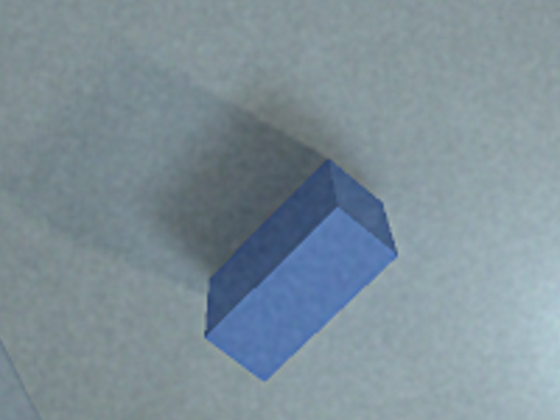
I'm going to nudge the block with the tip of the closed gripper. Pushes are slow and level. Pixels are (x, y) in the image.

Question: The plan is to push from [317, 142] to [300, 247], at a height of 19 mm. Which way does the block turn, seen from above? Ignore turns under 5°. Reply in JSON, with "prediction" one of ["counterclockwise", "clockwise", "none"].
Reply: {"prediction": "clockwise"}
